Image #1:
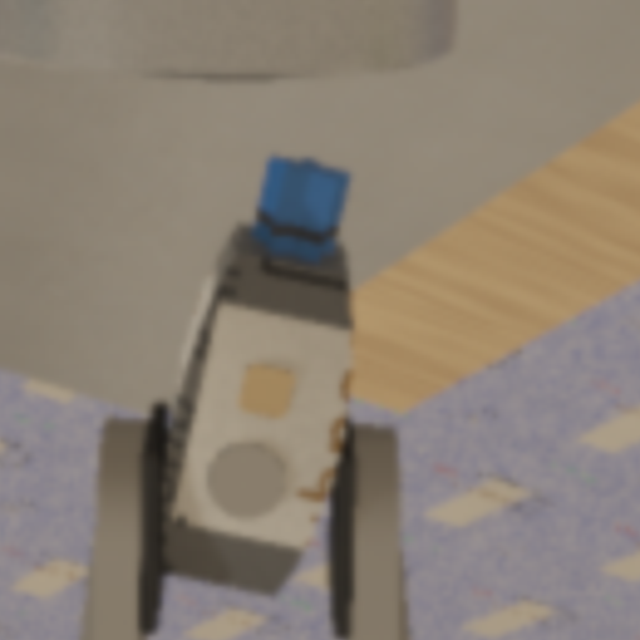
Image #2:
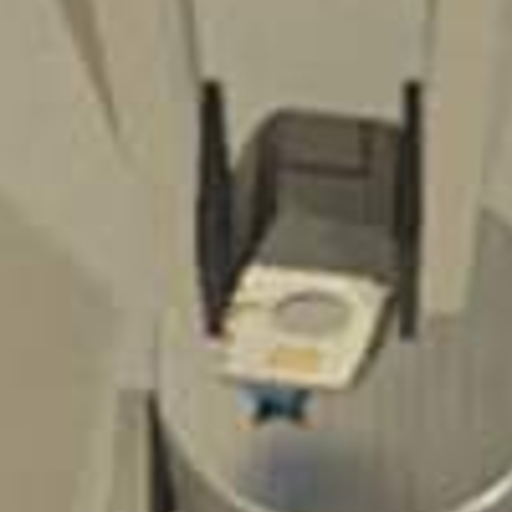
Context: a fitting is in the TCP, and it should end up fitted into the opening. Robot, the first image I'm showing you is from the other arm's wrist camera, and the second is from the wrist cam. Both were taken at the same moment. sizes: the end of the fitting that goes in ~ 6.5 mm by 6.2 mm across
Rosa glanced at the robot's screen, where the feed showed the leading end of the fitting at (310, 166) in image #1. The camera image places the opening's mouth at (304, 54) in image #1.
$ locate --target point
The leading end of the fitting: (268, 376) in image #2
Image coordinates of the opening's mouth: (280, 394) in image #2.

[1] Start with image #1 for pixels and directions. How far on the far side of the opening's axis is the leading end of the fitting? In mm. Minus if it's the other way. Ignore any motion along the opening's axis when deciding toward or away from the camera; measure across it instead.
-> -2.5
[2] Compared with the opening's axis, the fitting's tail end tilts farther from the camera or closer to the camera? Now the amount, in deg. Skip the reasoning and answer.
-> 0 deg
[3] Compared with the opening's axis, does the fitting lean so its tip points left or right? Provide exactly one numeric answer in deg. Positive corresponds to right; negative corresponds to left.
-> 11
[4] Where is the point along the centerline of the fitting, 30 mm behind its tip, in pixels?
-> (228, 531)
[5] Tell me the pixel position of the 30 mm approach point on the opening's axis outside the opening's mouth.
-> (295, 430)
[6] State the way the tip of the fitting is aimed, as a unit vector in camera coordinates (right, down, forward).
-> [0.20, -0.96, -0.17]
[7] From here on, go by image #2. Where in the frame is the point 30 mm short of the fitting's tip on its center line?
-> (331, 186)
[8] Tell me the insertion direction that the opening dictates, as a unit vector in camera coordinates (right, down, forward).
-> [0.03, 0.40, 0.92]
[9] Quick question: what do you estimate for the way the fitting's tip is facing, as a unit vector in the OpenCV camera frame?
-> [-0.16, 0.39, 0.91]
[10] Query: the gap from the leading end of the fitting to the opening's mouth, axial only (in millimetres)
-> 8.2 mm
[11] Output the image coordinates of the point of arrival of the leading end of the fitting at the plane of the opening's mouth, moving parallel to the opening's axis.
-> (272, 419)
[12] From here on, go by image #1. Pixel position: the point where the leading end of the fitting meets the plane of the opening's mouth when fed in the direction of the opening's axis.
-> (313, 59)
